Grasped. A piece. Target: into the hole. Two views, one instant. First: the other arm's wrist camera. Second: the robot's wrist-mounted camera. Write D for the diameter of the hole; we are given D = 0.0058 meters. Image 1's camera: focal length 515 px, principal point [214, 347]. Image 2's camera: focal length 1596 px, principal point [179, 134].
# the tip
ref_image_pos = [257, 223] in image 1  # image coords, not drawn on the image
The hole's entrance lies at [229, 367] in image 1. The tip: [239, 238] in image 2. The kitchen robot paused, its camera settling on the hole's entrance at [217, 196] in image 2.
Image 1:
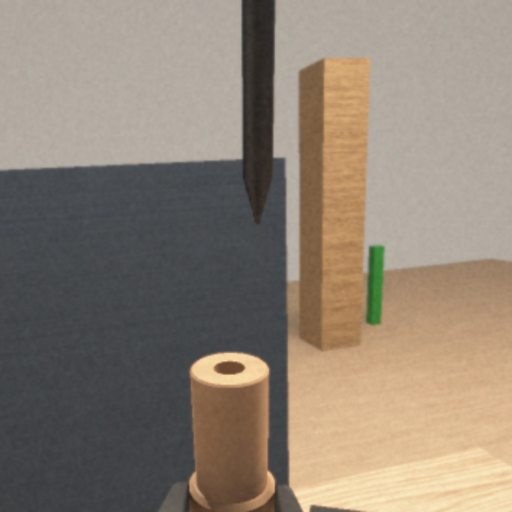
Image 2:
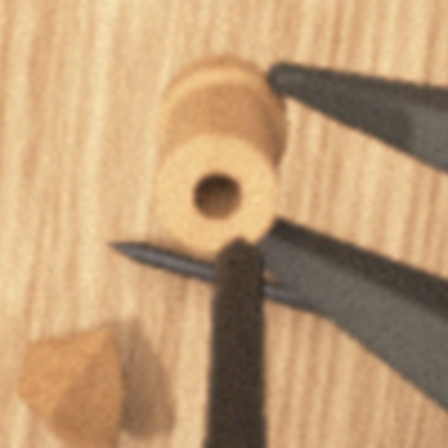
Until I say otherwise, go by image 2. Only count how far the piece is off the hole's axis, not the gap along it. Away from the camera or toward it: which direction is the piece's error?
Toward the camera.
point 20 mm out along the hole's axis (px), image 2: [213, 259]
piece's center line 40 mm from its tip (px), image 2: [235, 424]
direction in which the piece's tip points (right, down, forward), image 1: [0.03, 0.92, 0.39]
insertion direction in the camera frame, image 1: [0.03, 0.92, 0.39]
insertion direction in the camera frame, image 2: [0.04, -0.28, 0.96]
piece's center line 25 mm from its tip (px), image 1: [258, 43]
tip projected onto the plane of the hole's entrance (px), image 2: [241, 160]
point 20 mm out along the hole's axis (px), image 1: [226, 257]
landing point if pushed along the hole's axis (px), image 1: [257, 368]
